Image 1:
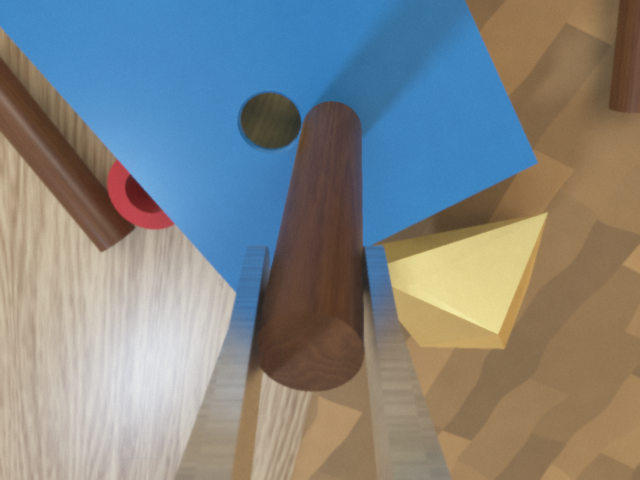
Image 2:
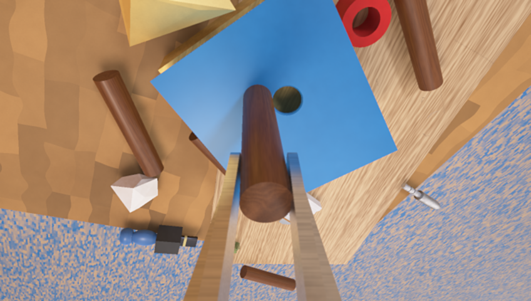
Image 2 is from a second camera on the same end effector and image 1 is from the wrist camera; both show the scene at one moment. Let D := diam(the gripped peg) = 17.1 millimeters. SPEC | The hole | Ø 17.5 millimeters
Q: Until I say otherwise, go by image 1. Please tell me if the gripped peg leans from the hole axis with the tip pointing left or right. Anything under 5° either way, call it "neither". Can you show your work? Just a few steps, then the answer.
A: Tip at [331, 130]
50 mm back along its center line: [322, 220]
If it were straight, that would be at [333, 221]
The difference has a component of 10.8 px left
At about 4.69 px/mm, that's 10.8 / 4.69 = 2.3 mm
Its tail end leans asin(2.3 / 50) = 3° that way, so its tip points right
Final answer: neither
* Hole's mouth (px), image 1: [270, 123]
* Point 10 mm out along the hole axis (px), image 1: [267, 137]
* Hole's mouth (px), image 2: [287, 100]
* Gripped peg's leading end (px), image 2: [257, 98]
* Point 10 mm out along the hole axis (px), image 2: [288, 107]
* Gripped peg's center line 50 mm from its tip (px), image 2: [261, 140]
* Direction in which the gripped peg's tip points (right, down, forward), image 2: [-0.06, -0.52, 0.85]
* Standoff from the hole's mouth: 0.5 mm
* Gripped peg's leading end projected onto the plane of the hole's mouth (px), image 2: [257, 98]
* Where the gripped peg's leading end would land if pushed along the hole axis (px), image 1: [331, 129]

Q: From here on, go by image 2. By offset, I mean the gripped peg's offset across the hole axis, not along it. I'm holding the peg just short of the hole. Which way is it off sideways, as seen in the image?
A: Left.

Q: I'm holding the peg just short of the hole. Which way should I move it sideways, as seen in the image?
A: Right.
